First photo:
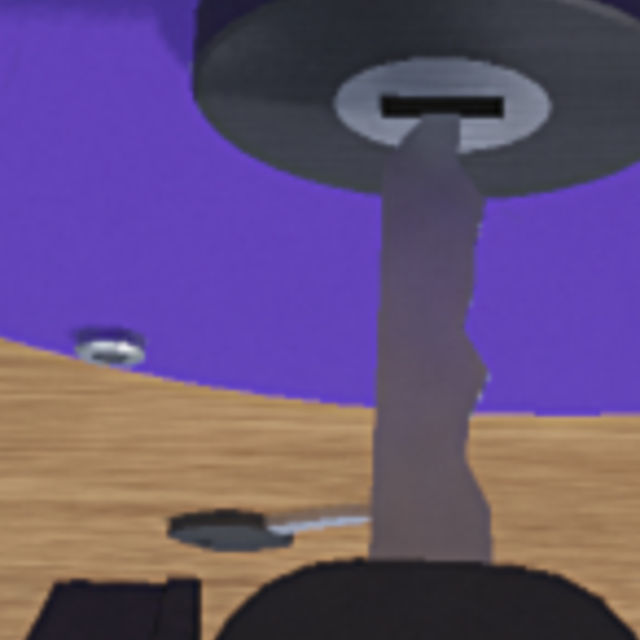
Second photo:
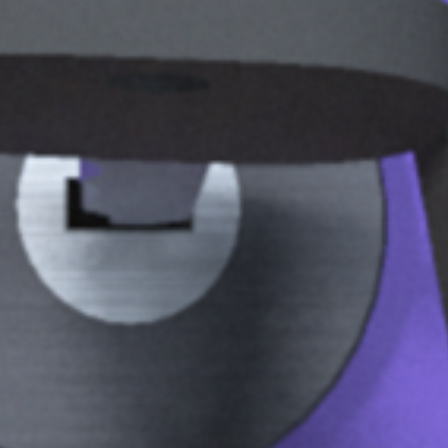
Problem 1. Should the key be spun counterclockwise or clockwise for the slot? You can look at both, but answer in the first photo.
Counterclockwise
